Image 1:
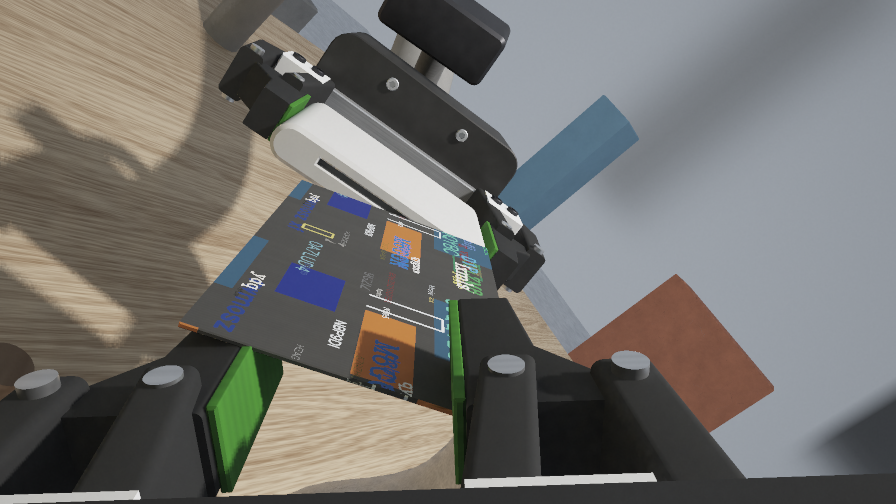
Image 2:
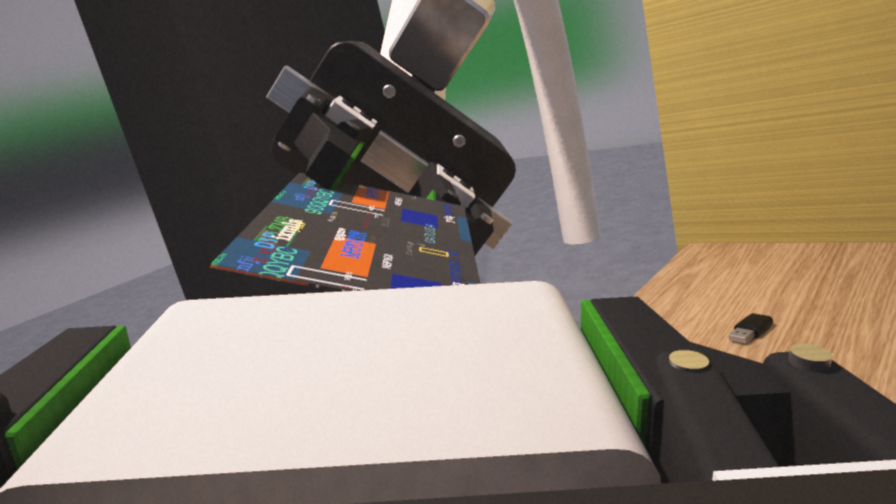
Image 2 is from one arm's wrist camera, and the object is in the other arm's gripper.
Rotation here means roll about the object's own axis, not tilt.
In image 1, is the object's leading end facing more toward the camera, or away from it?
Away

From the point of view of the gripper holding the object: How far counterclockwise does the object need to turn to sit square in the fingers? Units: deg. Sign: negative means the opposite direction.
+23
